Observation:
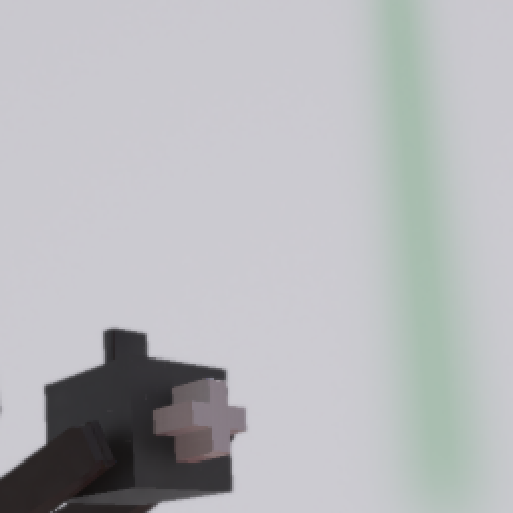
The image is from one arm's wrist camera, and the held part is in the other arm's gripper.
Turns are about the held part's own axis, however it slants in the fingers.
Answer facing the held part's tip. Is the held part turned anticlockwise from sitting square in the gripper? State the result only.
no
